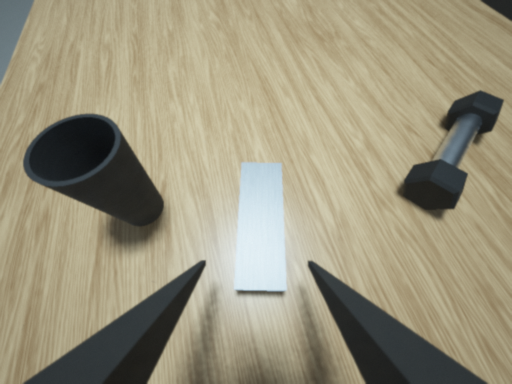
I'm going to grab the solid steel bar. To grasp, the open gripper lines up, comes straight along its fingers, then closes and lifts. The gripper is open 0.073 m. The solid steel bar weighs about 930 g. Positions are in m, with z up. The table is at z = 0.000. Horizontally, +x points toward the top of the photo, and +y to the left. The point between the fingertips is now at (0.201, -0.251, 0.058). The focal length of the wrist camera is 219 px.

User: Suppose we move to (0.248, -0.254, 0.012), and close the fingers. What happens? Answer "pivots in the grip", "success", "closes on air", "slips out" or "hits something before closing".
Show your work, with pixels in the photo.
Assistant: Open fingertips: (223, 221) and (296, 221)
Their height above the table: 0.012 m
Way in: clear.
The fingers overlap it by 0.012 m from their tips.
Width at the pads: 0.043 m
Once gripped, the pads press on it head-on.
Weight: about 930 g
Center of mass: (260, 221)
The pads can hold that.
Answer: success

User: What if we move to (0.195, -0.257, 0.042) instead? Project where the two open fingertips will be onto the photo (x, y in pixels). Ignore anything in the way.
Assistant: (216, 273) and (311, 274)

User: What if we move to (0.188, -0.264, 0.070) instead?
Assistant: (219, 278) and (332, 279)

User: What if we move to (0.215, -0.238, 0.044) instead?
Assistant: (195, 246) and (285, 246)
